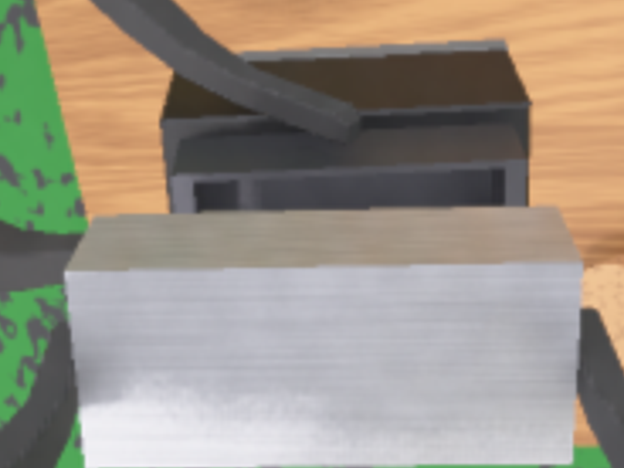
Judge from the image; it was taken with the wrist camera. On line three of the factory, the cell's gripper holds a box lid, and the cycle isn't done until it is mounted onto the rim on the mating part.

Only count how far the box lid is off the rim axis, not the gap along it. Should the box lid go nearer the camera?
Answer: No
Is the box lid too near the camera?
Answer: Yes
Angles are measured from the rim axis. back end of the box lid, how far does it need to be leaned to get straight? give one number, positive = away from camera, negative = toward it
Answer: +5°
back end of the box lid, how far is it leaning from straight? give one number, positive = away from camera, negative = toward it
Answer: -5°
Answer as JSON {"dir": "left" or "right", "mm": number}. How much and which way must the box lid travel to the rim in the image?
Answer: {"dir": "right", "mm": 3.4}
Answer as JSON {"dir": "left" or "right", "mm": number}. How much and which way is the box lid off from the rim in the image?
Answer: {"dir": "left", "mm": 3.4}
